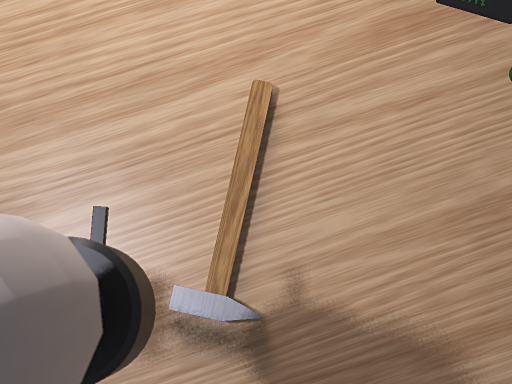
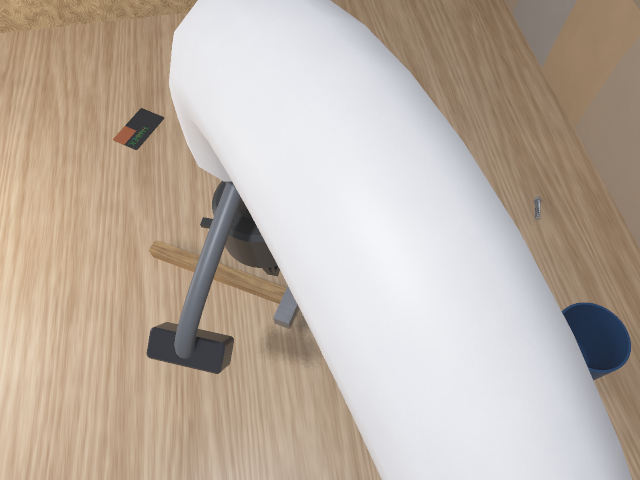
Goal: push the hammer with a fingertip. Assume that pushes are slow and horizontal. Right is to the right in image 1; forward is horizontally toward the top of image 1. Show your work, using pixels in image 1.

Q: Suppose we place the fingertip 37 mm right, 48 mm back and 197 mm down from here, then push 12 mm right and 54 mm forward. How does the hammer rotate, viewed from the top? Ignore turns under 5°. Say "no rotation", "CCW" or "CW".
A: Center of mass: [214, 288]
Path: [198, 354] to [210, 298]
Looking along the push, its line passes 1 mm left of the center of mass.
That leaves almost no lever to turn it.
Answer: no rotation
